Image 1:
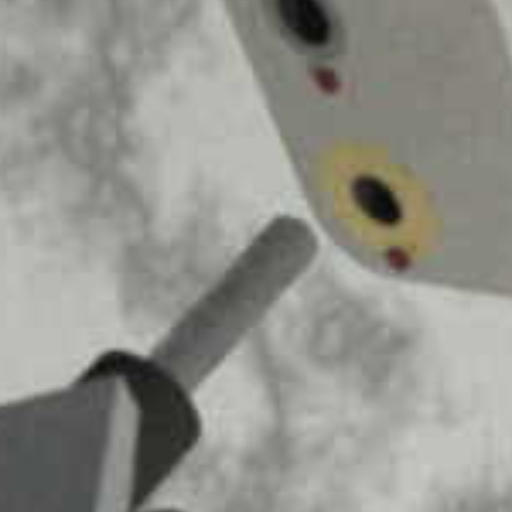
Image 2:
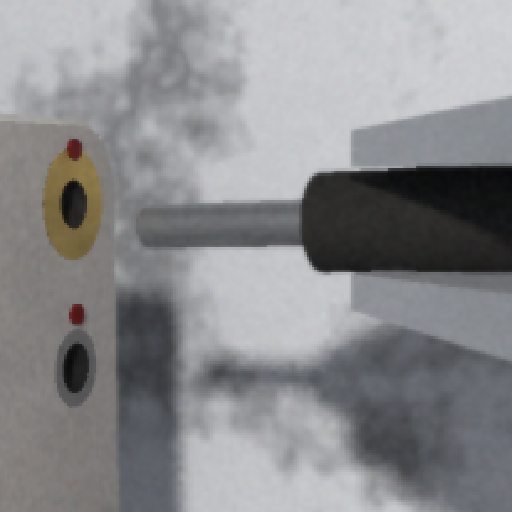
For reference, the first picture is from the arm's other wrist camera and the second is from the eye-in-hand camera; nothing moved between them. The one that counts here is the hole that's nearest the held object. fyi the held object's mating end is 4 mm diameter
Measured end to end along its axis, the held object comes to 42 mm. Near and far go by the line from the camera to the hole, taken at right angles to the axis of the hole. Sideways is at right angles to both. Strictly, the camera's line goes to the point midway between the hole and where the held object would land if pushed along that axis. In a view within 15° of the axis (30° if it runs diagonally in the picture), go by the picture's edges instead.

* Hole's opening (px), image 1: x=377, y=200
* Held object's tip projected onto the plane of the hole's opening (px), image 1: x=359, y=175

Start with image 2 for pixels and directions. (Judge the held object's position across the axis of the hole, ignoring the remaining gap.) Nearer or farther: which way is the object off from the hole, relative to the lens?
Farther

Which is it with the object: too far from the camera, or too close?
Too far from the camera, 1 mm.
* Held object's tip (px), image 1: x=299, y=232
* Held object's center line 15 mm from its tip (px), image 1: x=174, y=369

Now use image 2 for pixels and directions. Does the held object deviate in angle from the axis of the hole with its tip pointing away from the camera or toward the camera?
Away

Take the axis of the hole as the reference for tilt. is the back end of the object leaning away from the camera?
no
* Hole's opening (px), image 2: x=73, y=204
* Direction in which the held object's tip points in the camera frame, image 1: [0.49, -0.64, 0.59]
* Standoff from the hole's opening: 7 mm
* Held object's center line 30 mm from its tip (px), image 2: x=457, y=219
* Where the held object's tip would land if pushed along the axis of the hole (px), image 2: x=78, y=226
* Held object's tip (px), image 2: x=144, y=226
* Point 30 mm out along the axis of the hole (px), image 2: x=379, y=205

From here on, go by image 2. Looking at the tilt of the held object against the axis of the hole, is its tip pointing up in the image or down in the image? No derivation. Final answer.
Down

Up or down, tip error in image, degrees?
Down 2°

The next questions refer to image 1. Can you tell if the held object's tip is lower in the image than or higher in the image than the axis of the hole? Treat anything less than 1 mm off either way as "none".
Higher

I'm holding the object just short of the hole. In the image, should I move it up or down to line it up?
down
